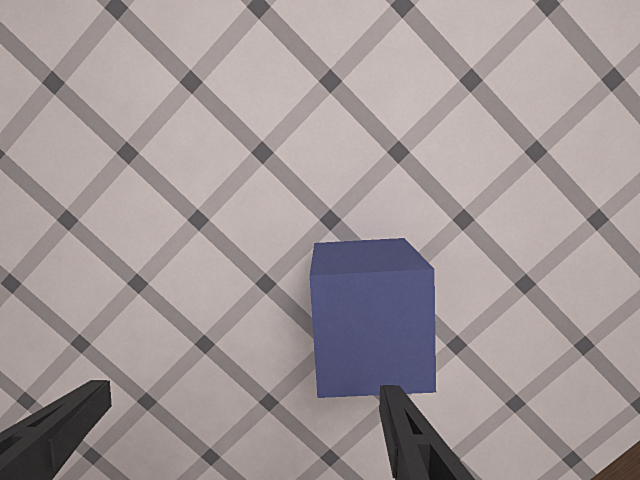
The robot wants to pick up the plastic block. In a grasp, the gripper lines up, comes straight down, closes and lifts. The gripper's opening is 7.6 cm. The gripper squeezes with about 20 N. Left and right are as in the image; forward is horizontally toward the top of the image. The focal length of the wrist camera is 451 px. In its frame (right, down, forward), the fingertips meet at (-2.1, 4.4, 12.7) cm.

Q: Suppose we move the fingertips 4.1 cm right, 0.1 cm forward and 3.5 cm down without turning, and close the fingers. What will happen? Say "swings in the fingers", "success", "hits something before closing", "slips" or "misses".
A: misses

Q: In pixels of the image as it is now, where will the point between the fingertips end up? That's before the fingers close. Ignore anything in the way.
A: (377, 344)

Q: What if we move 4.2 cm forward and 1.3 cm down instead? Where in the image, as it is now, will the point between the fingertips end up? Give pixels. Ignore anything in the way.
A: (248, 241)

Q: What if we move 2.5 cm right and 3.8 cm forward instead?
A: (333, 266)

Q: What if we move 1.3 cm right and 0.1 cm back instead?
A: (289, 400)

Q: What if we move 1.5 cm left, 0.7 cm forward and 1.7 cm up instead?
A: (170, 403)

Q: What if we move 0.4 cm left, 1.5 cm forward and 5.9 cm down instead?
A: (260, 286)
